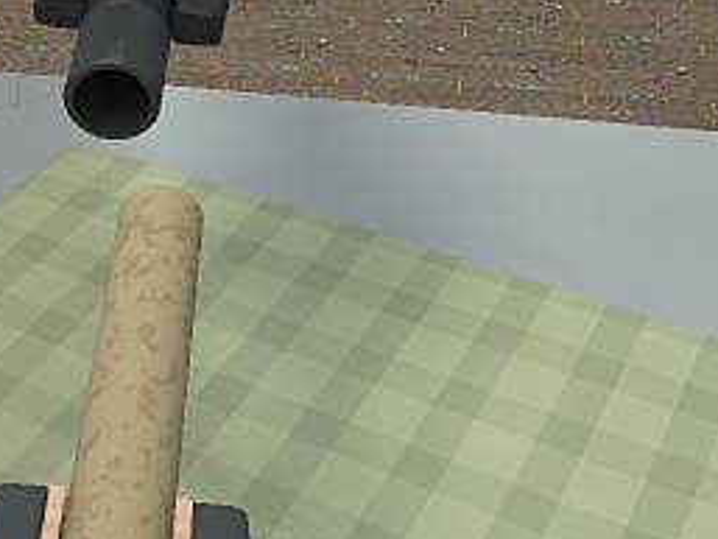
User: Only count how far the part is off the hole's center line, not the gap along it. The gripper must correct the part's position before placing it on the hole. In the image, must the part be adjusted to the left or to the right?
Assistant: To the left
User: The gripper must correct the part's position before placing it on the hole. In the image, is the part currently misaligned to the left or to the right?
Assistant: To the right
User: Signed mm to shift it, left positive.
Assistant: 7.6 mm
